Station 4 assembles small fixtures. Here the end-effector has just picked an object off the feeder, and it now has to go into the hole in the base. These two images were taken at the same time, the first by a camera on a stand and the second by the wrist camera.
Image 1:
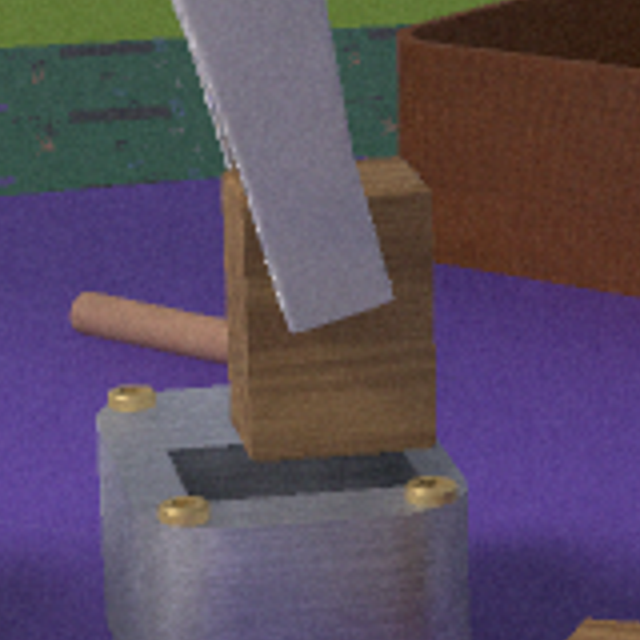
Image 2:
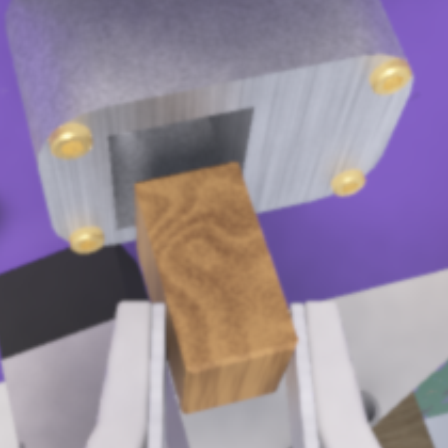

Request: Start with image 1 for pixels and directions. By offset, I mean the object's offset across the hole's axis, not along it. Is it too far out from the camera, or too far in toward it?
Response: Too far out from the camera, 0.6 mm.
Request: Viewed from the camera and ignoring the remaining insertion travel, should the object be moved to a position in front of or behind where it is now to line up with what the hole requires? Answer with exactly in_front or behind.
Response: in_front
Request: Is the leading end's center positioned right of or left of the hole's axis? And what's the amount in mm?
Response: 5.0 mm right
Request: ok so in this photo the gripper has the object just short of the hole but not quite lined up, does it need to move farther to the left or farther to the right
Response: farther to the left
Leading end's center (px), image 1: (332, 438)
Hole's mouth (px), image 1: (292, 466)
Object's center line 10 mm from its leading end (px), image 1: (330, 360)
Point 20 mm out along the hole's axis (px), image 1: (288, 311)
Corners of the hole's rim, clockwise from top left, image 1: (165, 450), (390, 432), (424, 484), (191, 503)
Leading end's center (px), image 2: (183, 206)
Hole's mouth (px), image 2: (179, 173)
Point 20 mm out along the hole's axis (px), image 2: (211, 277)
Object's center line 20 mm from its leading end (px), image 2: (214, 309)
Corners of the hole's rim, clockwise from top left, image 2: (107, 136), (254, 106), (237, 203), (116, 230)
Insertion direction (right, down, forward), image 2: [-0.26, -0.90, 0.35]
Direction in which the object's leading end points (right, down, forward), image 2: [-0.26, -0.90, 0.35]
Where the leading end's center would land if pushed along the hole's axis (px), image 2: (178, 189)
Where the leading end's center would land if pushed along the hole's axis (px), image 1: (332, 464)
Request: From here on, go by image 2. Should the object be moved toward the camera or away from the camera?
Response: toward the camera
